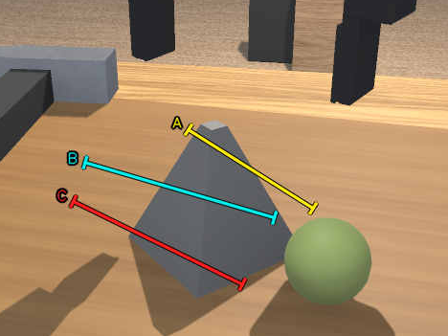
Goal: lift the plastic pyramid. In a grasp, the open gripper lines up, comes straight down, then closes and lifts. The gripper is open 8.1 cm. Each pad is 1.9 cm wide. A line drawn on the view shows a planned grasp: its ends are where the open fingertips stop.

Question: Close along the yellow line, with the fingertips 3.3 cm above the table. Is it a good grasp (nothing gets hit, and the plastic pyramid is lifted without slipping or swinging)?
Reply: Yes.
